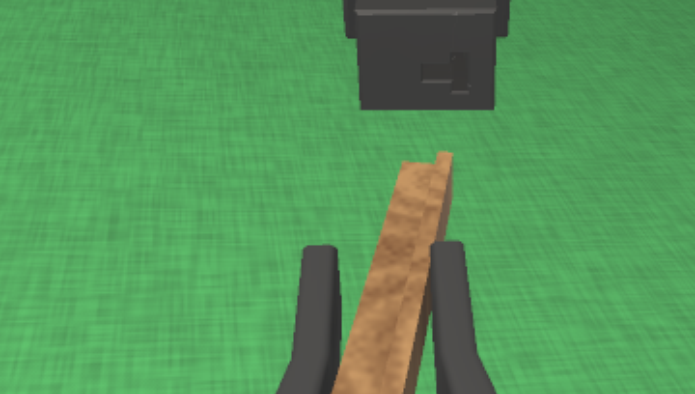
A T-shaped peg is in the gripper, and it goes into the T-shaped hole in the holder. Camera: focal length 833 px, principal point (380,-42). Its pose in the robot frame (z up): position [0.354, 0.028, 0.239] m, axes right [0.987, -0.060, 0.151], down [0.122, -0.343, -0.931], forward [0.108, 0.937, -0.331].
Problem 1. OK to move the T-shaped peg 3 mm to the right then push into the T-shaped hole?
No. Swing the T-shaped peg's back end 8 deg to the right and 5 deg further from the camera, pivoting on its leading end. Then make that move, and guide it straight in.
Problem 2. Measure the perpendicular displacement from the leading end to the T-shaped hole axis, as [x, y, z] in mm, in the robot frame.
[3.4, -0.4, 0.6]
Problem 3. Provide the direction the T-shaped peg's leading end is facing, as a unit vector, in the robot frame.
[0.25, 0.97, 0.03]
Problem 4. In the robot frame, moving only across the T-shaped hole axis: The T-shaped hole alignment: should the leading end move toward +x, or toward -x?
+x
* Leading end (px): (427,171)
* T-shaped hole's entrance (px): (445,73)
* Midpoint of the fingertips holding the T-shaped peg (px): (384,274)
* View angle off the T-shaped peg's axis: 34 deg
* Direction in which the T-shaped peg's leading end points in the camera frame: [0.19, -0.33, 0.93]
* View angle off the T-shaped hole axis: 32 deg
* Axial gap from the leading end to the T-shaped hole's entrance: 30 mm
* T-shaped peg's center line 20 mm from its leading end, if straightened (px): (428,264)
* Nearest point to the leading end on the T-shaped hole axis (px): (449,171)
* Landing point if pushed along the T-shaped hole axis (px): (427,73)
